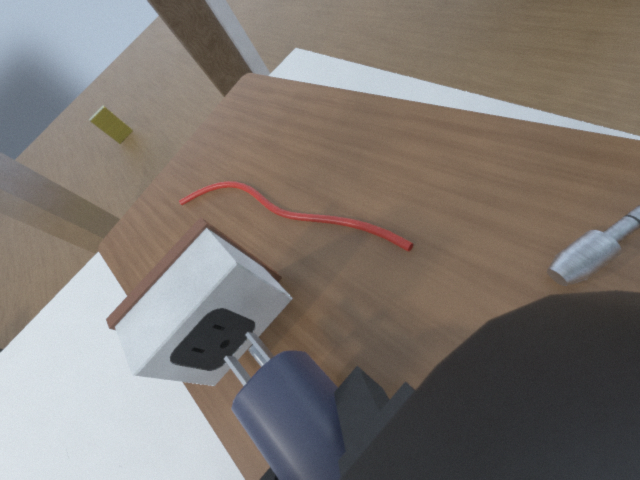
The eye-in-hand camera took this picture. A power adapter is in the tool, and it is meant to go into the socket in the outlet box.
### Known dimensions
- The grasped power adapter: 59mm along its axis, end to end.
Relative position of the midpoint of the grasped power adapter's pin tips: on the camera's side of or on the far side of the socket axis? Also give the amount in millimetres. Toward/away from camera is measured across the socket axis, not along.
camera's side, 0.8 mm
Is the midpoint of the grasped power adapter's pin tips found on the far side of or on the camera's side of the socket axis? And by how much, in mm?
camera's side, 0.8 mm
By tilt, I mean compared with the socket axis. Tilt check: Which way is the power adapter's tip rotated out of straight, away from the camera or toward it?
The tip is rotated 10° toward the camera.
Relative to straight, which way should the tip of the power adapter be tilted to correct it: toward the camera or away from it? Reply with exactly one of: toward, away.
away
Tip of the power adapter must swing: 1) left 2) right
2
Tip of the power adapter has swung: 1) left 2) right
1
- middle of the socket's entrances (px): x=216, y=341
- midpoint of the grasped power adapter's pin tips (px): x=245, y=345
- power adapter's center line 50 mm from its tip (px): x=327, y=448
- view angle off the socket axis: 54°
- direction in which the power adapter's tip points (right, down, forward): [-0.67, -0.59, 0.45]
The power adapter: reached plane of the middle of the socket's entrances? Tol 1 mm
no
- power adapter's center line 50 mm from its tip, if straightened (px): x=319, y=451
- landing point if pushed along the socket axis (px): x=233, y=328
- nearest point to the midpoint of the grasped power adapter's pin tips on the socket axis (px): x=228, y=359
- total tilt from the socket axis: 10°
